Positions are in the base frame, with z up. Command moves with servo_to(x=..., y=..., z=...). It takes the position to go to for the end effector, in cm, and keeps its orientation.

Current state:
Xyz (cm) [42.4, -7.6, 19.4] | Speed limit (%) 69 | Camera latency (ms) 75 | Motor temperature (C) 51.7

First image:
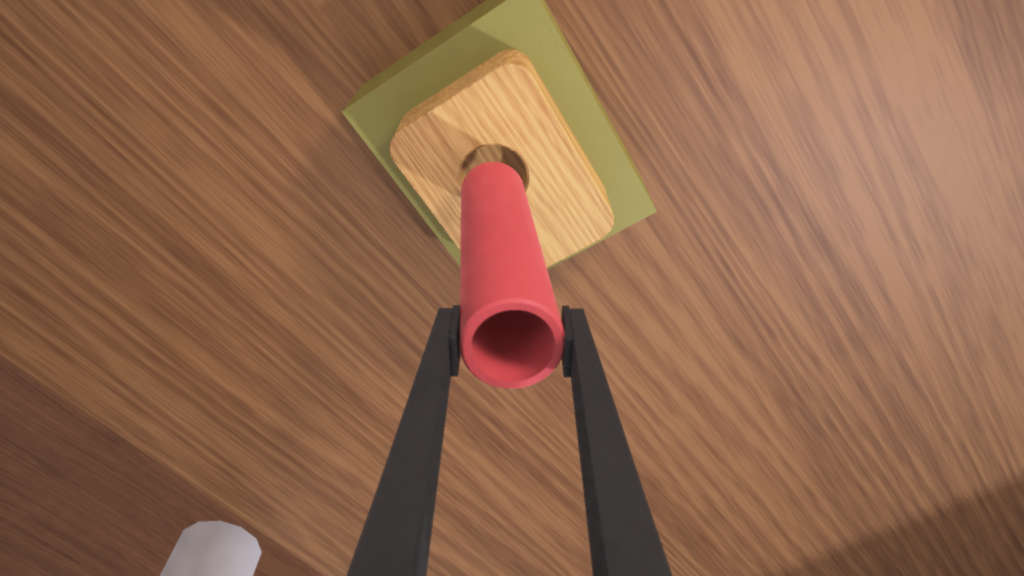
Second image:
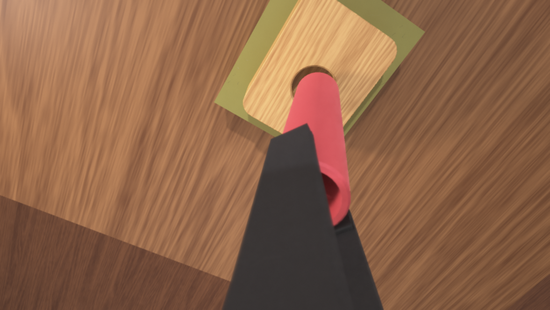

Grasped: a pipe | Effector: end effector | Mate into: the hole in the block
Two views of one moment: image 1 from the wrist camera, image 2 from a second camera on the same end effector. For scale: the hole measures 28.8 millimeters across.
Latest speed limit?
69%
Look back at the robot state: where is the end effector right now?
[42.4, -7.6, 19.4]
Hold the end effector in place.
servo_to(x=42.4, y=-7.6, z=19.4)
